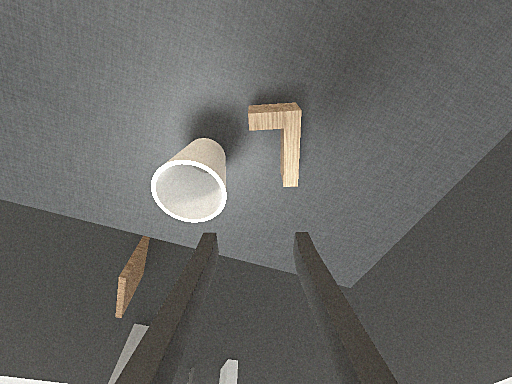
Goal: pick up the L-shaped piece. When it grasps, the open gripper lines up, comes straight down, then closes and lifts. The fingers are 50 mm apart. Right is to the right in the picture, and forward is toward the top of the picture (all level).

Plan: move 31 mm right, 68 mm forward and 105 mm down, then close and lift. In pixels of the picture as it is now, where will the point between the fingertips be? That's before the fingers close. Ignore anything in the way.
(290, 101)

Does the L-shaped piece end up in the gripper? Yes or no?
No
